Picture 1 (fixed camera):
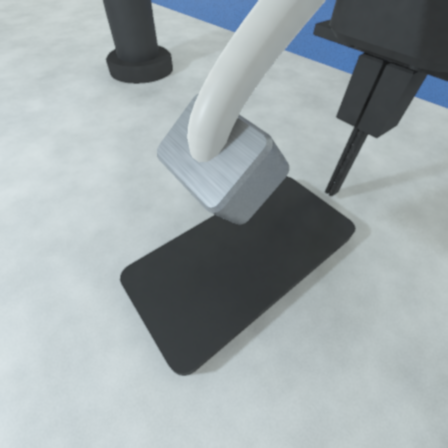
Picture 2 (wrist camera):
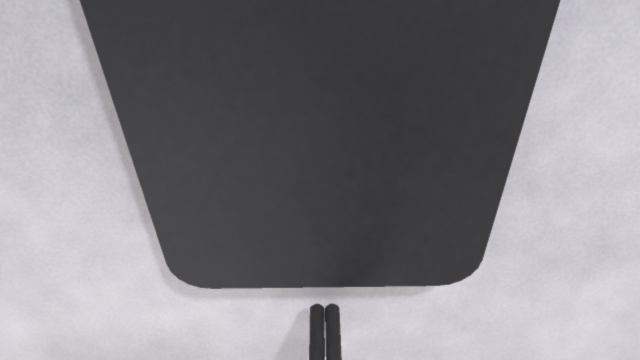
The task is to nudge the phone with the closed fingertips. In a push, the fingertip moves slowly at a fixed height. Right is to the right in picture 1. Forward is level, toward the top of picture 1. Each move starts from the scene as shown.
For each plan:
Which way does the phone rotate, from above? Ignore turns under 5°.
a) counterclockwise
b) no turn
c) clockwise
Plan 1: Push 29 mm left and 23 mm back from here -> b
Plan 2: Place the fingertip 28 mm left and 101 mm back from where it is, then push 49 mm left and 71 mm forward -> a
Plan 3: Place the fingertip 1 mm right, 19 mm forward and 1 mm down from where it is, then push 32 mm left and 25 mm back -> b
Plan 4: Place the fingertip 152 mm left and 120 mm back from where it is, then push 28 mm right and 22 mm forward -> b
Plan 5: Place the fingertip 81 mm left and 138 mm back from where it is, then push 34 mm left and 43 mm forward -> c
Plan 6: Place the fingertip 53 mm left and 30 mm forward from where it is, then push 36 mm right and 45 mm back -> c
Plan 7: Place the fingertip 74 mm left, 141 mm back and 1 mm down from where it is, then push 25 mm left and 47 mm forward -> c
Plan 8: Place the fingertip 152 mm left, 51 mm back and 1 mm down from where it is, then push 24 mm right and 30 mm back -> a
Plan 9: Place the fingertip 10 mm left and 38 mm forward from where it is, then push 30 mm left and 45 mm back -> b
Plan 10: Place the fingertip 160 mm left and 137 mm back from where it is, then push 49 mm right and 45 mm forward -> b
